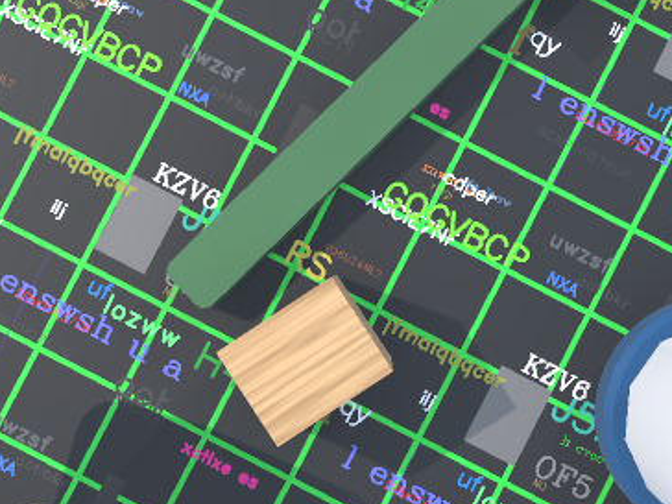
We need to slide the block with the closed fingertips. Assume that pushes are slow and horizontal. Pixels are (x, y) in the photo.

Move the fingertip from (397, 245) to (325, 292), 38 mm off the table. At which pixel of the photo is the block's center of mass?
(309, 355)

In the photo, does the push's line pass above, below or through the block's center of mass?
Above it

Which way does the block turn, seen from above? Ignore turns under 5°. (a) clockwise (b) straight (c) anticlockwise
c
